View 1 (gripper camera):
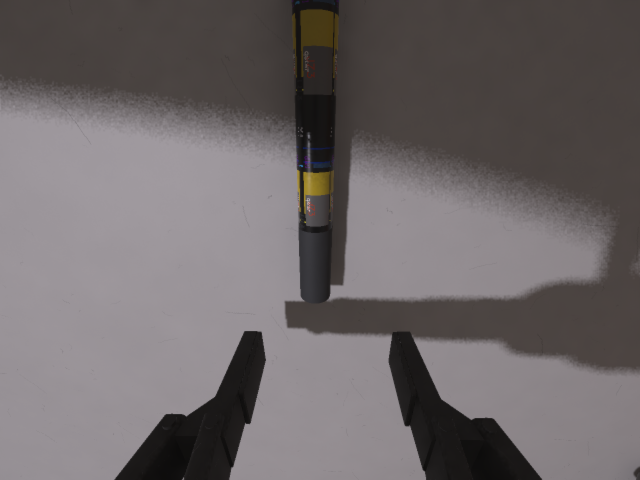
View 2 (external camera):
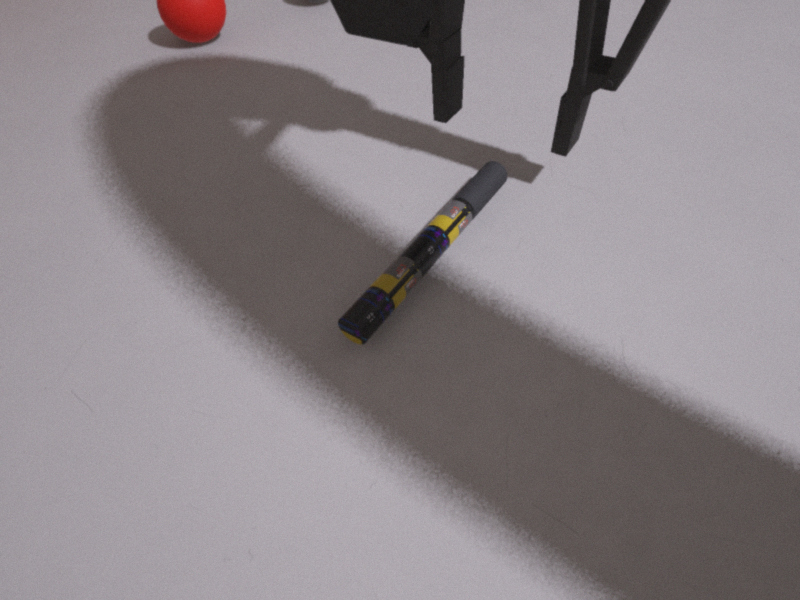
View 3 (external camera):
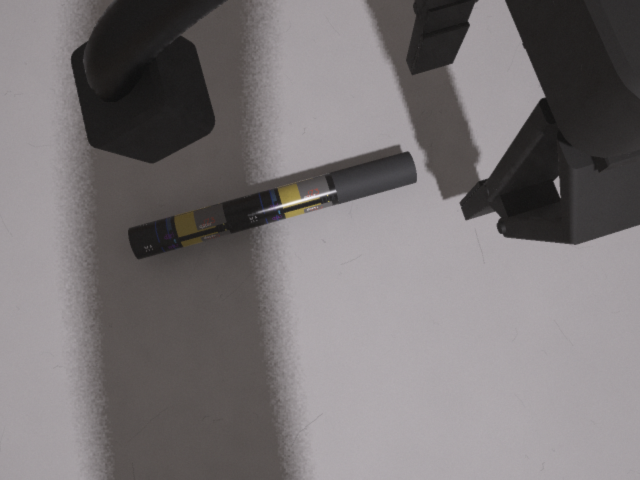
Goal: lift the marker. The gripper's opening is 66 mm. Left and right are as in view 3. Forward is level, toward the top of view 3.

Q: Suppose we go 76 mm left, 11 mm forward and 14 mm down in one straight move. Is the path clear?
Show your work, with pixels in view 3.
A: Path of the gripper's tip: [455, 131] to [296, 122]
Height above the table: 24 mm to 10 mm
After 54 mm, a finger hits the marker at [384, 181].
Answer: No.
